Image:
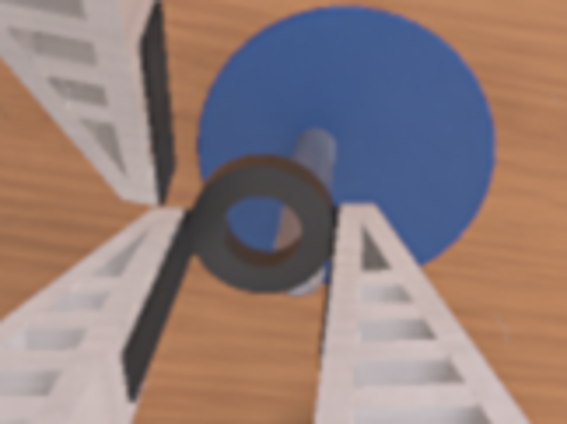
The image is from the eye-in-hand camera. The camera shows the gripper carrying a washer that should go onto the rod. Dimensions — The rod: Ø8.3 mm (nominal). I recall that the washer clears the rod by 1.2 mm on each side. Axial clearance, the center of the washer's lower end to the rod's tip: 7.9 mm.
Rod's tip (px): x=295, y=278
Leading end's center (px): x=266, y=216
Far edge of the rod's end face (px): x=292, y=293
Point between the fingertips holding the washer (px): x=265, y=226
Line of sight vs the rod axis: 29°
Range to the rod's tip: 14.0 cm
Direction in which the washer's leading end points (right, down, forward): [-0.02, -0.40, 0.92]
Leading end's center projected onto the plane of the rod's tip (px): x=271, y=194

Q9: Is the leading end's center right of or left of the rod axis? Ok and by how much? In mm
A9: 6 mm left

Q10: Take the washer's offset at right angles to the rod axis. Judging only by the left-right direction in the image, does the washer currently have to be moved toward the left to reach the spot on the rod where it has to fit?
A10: No

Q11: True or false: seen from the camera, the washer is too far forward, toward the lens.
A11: True

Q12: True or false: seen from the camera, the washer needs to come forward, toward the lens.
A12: False
